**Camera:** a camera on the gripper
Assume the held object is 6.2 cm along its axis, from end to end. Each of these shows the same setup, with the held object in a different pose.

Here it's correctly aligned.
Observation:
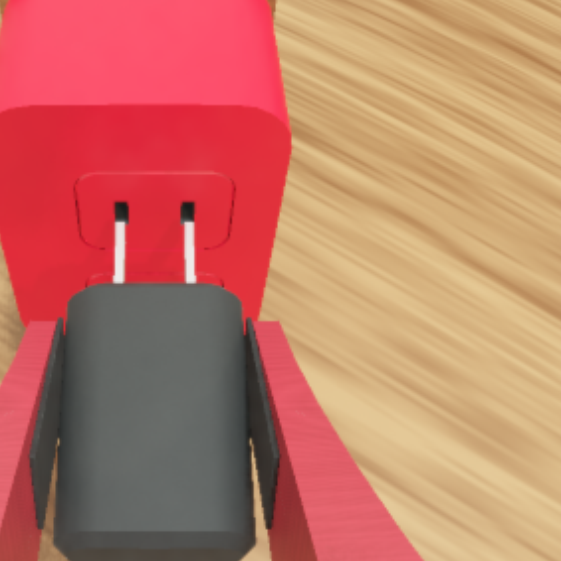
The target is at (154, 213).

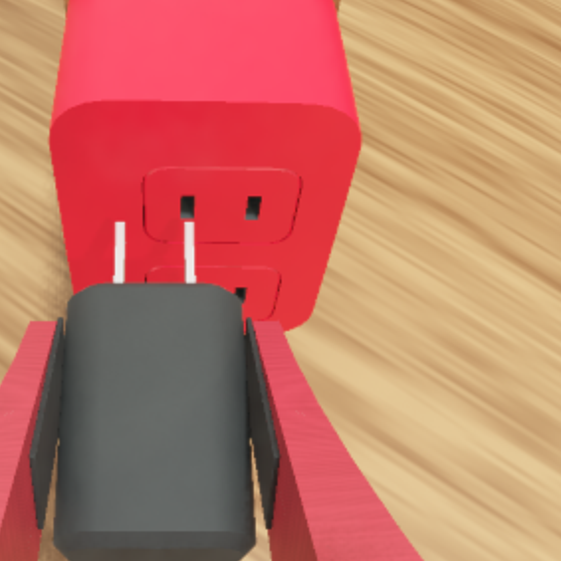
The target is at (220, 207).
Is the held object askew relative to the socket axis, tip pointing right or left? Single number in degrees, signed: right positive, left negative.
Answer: -1
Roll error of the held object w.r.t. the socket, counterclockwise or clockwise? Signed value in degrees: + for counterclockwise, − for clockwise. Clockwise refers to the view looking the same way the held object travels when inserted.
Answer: 0
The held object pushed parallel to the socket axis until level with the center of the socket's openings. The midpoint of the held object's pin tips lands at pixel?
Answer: (155, 207)

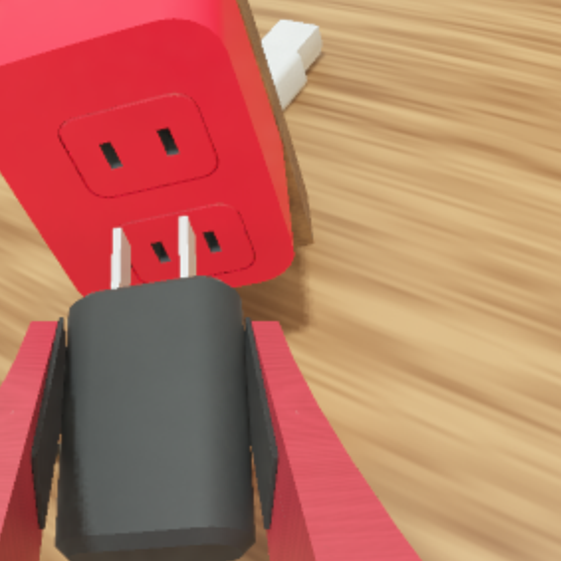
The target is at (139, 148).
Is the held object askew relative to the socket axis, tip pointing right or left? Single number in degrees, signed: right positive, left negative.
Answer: -2
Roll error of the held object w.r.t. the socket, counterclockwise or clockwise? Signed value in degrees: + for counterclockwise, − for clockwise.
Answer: -3
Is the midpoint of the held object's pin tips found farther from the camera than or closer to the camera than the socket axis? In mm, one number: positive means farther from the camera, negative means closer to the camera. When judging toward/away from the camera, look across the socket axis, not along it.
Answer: +0.2
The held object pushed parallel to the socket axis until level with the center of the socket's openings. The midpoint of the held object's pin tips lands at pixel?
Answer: (158, 150)

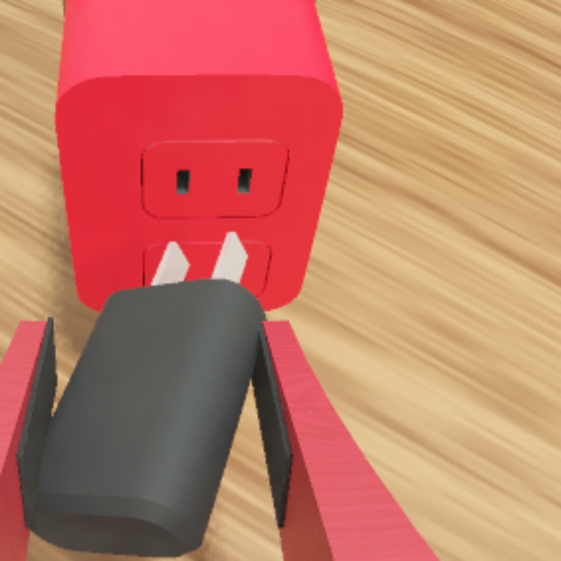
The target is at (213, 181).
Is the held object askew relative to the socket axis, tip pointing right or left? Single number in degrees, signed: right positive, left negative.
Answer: +18
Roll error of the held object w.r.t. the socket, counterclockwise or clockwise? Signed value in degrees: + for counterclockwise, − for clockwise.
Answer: +28
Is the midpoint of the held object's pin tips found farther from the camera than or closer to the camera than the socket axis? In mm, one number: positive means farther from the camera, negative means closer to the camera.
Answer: -1.2
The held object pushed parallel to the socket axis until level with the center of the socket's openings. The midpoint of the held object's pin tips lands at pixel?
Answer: (202, 178)

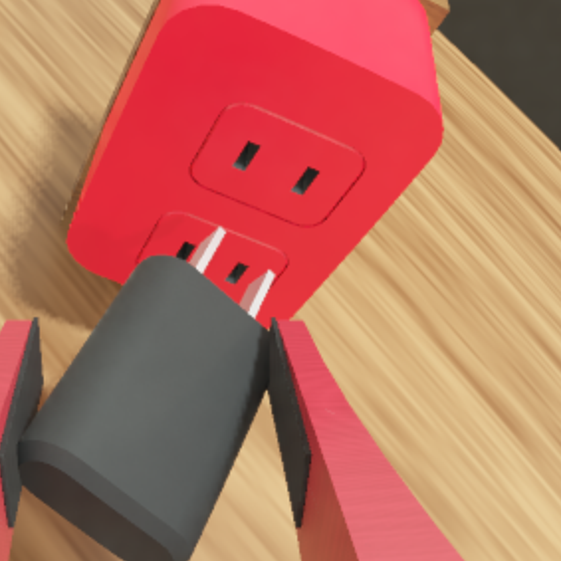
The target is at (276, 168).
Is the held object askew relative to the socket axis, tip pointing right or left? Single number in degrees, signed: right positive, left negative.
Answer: +13
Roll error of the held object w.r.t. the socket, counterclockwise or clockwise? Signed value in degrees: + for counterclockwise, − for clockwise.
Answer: -12
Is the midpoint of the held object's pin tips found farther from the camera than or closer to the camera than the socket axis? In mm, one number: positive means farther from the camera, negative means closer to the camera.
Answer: +12.6
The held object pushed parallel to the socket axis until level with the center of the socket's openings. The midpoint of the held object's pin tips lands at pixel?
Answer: (245, 211)

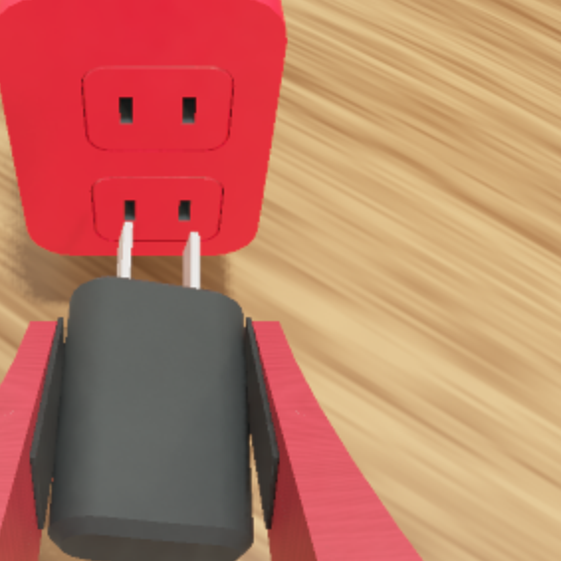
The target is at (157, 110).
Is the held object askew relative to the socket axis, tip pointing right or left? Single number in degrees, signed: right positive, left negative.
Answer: +1
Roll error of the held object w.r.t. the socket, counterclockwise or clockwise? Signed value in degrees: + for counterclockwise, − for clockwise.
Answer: -12
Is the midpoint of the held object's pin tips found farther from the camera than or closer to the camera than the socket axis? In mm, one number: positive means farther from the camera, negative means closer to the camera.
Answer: +9.0
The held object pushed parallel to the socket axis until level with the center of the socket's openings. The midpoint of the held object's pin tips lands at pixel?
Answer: (158, 141)

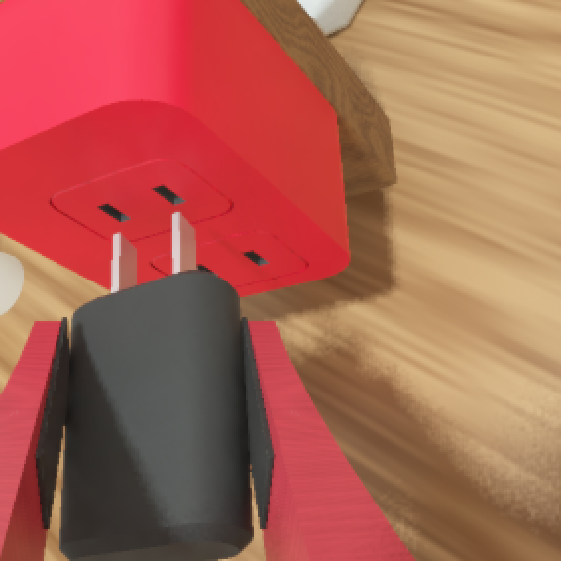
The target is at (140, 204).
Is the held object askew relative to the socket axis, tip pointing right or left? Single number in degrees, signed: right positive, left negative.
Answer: -1
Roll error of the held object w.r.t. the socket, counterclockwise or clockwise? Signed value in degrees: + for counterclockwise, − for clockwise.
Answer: -6
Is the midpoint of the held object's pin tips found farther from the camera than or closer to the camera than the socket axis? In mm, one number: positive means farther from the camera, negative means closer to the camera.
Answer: +3.9
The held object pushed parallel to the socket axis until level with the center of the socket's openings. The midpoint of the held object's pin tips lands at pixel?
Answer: (154, 214)
